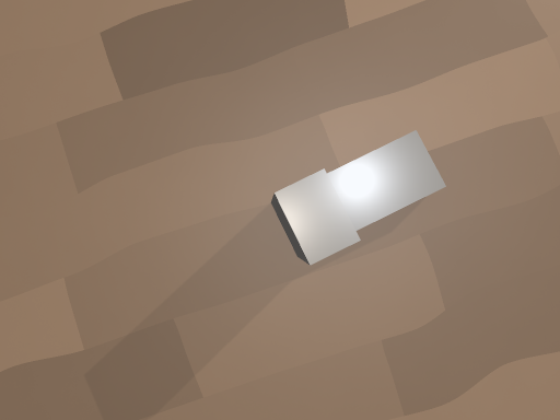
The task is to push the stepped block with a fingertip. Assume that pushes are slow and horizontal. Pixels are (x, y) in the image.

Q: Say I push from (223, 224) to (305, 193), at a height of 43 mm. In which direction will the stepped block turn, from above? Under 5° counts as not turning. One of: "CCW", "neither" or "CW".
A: CW

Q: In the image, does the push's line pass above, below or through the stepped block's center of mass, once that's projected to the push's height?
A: Above it

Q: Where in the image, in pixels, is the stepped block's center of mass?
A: (338, 203)

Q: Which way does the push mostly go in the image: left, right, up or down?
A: right
